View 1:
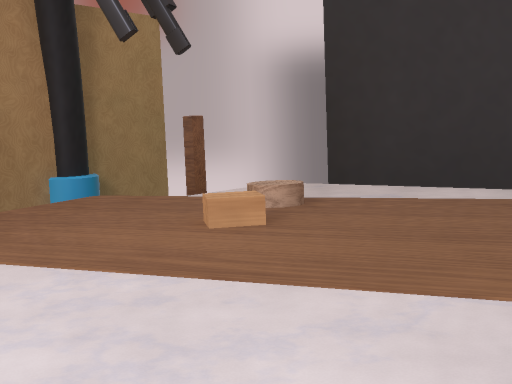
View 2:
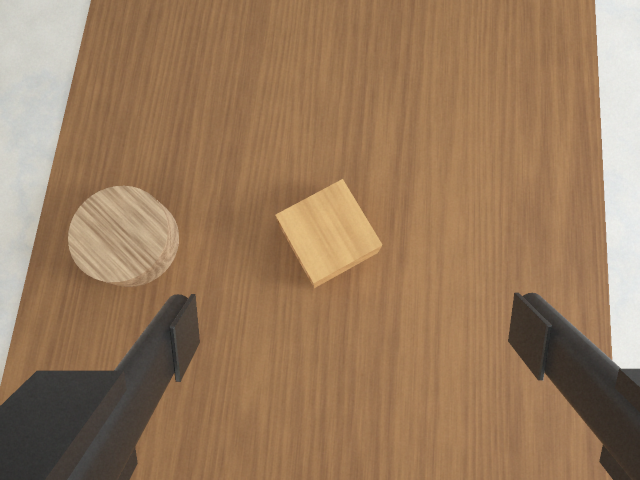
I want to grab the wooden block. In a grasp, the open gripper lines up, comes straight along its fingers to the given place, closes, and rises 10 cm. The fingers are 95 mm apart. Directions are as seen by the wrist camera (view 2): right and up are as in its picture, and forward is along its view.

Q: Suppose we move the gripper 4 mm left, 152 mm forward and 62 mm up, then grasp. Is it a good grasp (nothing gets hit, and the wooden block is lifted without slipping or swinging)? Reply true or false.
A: false

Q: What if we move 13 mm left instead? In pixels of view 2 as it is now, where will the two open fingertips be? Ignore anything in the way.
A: (154, 318) and (467, 317)

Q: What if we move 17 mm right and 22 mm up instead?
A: (252, 245) and (565, 243)
